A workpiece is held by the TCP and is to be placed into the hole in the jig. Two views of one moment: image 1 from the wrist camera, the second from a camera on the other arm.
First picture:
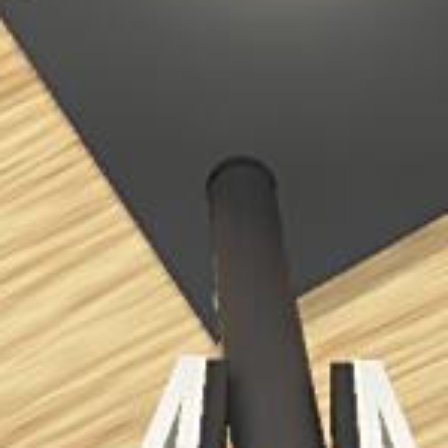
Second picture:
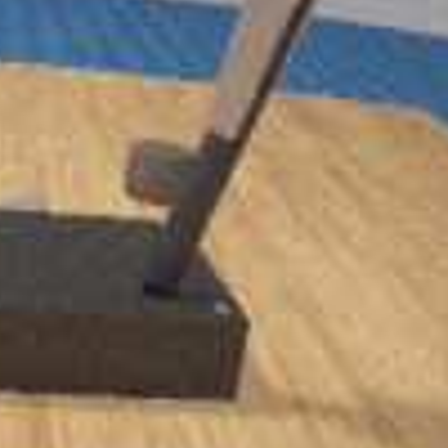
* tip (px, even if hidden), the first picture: (240, 192)
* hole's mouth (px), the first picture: (241, 192)
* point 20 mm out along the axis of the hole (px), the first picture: (235, 238)
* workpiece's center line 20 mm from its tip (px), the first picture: (253, 275)
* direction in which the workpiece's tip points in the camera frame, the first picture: [-0.05, -0.42, 0.91]
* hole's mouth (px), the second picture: (159, 291)
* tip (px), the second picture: (158, 281)
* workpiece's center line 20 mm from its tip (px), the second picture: (193, 207)
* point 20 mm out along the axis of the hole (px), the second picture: (171, 211)
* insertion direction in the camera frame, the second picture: [-0.10, 0.92, 0.39]
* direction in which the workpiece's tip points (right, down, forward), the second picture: [-0.37, 0.85, 0.37]
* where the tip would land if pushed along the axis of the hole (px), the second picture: (156, 290)
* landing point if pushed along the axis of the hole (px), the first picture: (241, 187)

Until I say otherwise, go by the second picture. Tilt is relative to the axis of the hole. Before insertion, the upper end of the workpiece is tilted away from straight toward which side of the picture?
Right

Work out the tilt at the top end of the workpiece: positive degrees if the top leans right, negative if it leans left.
+16°

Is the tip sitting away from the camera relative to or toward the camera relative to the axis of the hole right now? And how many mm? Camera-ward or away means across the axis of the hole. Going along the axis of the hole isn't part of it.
0.2 mm away
